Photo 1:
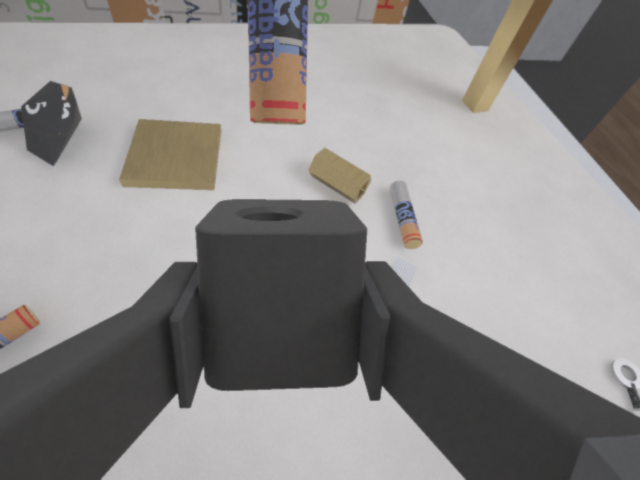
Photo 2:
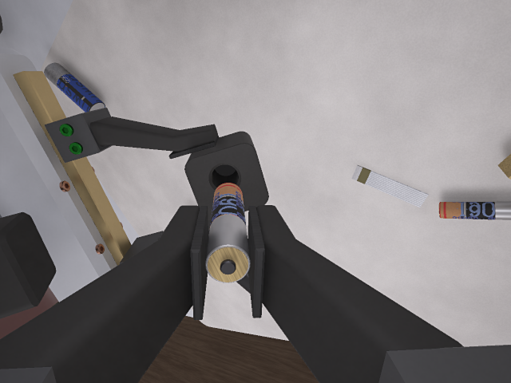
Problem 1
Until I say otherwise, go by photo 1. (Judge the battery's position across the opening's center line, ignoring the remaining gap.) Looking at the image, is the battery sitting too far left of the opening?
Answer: No
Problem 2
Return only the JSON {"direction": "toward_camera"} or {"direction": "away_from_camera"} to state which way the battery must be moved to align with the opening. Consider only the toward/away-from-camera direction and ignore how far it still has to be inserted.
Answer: {"direction": "toward_camera"}
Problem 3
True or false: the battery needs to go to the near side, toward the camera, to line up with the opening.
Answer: True
